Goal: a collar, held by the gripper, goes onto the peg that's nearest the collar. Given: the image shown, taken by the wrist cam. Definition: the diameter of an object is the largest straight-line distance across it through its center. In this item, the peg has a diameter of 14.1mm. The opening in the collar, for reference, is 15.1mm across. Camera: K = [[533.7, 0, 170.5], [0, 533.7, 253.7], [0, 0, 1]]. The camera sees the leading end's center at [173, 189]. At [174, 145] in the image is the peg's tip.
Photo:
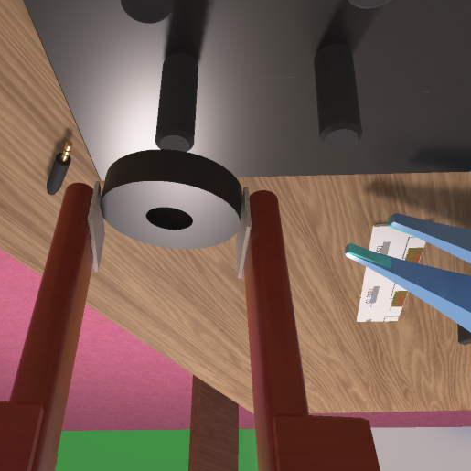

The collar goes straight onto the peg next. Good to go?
No. Swing the collar's back end 3 deg right and 3 deg toward the camera, pivoting on its leading end. Shift the collar 1 mm left and 7 mm away from the camera. Then guide it straight on.
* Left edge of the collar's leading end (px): [106, 180]
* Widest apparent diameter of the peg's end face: 30 px
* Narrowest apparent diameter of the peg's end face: 19 px
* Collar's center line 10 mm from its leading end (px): [169, 216]
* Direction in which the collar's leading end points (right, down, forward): [0.13, -0.91, 0.40]
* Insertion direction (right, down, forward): [0.07, -0.89, 0.46]
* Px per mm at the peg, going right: 2.8
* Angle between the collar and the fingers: 20 deg

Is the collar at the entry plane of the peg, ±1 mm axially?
No
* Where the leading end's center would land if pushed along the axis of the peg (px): [178, 131]
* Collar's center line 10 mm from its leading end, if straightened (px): [171, 215]
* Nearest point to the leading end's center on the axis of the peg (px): [169, 201]
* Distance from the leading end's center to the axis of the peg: 8 mm
